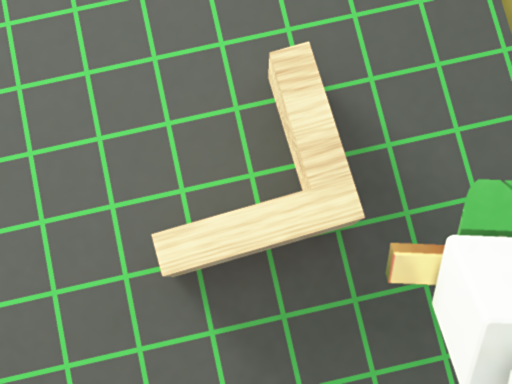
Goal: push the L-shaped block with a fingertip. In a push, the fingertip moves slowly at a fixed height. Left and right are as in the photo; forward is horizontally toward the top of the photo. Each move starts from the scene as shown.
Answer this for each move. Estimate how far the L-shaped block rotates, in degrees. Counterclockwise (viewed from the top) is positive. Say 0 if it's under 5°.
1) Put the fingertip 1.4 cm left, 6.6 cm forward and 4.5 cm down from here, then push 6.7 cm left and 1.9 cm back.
34
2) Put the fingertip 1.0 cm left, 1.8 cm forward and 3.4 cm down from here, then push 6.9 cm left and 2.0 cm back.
-42
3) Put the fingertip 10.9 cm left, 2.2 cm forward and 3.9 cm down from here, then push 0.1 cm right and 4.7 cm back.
22
